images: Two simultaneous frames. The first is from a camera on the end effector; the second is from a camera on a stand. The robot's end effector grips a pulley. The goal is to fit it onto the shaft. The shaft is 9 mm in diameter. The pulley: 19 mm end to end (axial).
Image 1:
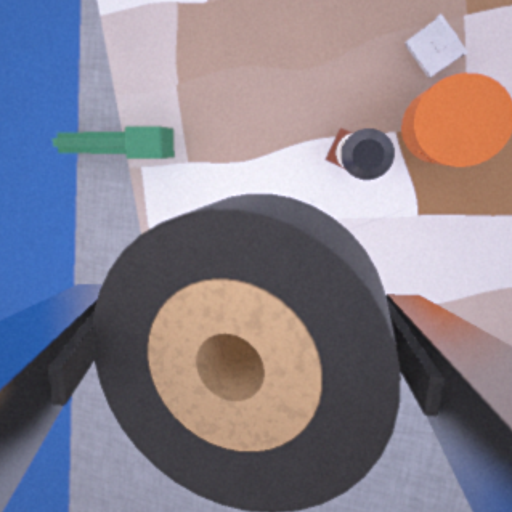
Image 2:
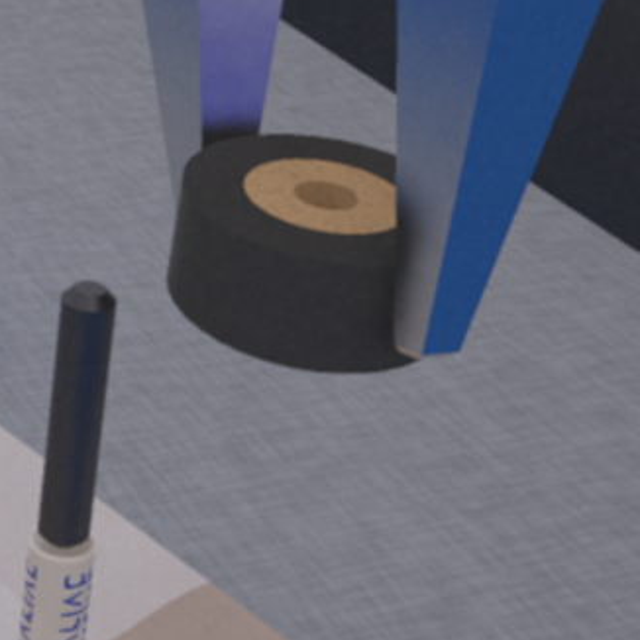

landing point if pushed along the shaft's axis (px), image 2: (304, 308)

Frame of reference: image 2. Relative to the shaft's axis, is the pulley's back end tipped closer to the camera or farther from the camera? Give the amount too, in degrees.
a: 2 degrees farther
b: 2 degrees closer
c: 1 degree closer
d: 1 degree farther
b

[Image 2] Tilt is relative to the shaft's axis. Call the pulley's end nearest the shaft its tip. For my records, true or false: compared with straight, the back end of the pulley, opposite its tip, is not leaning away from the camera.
True
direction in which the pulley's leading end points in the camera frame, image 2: [-0.07, 0.89, 0.45]
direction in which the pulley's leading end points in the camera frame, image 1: [0.26, -0.14, 0.96]
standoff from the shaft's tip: 1.0 mm
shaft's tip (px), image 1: (368, 154)
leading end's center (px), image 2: (305, 302)
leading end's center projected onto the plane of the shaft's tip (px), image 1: (264, 307)
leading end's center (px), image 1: (263, 309)
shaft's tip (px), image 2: (90, 288)
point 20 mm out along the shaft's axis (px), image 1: (381, 157)

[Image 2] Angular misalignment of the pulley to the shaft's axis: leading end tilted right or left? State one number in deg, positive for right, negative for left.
-2

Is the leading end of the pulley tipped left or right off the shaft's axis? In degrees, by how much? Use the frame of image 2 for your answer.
left, 2 degrees
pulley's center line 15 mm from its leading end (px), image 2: (321, 218)

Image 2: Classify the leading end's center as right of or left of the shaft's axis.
right

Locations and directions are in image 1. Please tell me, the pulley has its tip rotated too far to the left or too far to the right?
Too far to the right.

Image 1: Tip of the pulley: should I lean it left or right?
Left.

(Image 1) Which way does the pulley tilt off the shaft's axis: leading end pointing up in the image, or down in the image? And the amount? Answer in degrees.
0 degrees
